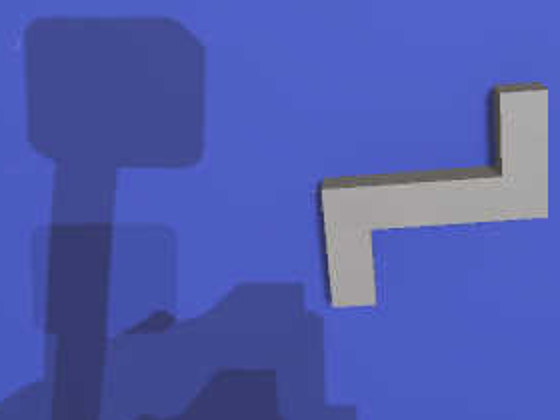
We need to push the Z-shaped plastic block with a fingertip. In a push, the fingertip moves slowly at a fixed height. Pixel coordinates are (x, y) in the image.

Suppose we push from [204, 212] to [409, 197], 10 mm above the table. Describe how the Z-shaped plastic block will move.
It slides along with almost no turn.

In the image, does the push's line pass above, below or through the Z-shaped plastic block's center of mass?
Through it

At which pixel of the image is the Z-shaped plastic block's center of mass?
[433, 197]

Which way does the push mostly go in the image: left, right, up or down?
right
